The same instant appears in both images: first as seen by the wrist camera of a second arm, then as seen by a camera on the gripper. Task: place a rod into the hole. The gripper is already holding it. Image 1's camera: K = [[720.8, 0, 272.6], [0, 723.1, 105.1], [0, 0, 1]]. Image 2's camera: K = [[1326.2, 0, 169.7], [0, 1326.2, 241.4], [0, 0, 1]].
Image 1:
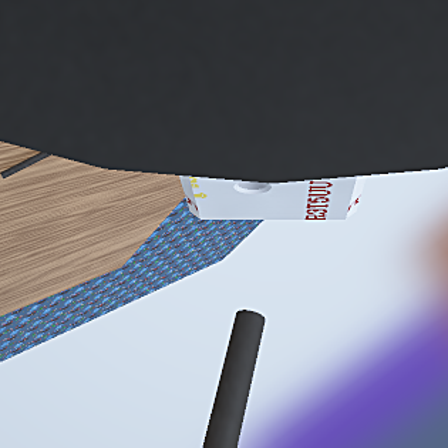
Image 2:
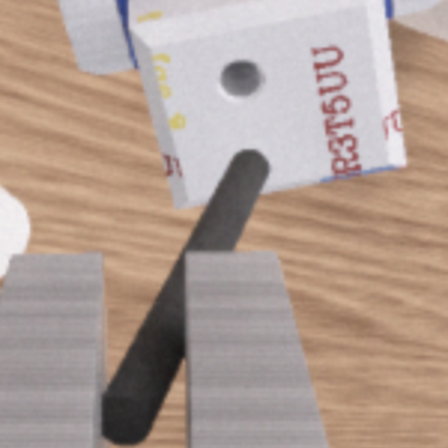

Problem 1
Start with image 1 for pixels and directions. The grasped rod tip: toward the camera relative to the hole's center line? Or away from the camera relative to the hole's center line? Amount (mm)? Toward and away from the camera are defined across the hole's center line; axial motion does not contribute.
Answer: 0.0 mm

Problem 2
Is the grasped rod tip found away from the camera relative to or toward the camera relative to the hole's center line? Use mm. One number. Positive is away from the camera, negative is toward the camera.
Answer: 0.0

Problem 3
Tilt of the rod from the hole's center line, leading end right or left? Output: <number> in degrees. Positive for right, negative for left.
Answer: 12

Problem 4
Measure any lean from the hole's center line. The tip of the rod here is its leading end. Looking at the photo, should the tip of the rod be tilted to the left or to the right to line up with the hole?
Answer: To the left.

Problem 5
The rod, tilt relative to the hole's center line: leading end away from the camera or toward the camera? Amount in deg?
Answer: away, 12°

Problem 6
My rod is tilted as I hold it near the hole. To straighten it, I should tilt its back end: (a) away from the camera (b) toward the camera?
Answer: a
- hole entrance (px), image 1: [252, 187]
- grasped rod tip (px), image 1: [250, 316]
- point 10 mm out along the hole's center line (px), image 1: [251, 245]
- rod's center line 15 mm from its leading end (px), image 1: [227, 416]
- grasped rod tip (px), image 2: [249, 167]
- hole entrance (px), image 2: [240, 81]
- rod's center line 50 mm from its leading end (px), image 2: [137, 390]
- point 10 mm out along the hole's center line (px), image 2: [244, 119]
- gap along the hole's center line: 21.3 mm
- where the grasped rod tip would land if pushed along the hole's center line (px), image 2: [240, 81]
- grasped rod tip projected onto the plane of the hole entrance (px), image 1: [252, 187]

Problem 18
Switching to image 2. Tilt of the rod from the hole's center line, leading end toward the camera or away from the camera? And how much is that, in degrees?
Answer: away, 11°

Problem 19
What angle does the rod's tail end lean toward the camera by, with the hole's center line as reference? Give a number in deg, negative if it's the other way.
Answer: 11
